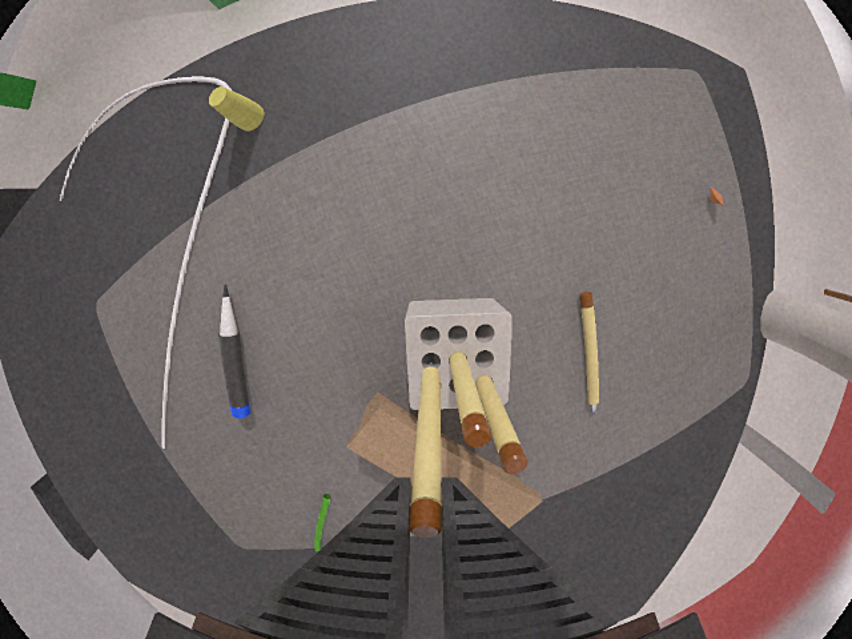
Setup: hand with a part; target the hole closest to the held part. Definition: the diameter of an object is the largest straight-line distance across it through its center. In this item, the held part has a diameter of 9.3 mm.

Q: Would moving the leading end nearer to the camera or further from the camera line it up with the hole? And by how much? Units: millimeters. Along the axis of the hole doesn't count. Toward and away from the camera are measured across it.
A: Nearer, 0.4 mm
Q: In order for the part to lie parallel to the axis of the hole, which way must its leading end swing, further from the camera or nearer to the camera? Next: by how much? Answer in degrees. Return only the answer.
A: Further, 8°
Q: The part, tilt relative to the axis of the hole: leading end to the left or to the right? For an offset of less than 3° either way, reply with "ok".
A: ok
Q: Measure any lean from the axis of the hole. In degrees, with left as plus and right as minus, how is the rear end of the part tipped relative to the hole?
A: +2°
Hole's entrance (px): (431, 361)
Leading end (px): (431, 362)
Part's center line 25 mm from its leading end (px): (430, 389)
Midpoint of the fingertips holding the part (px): (425, 484)
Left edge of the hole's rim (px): (421, 362)
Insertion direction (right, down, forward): [0.00, -0.24, 0.97]
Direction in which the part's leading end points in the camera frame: [0.03, -0.37, 0.93]
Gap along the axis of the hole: 0.2 mm
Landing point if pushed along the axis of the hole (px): (431, 362)
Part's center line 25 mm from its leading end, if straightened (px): (432, 382)
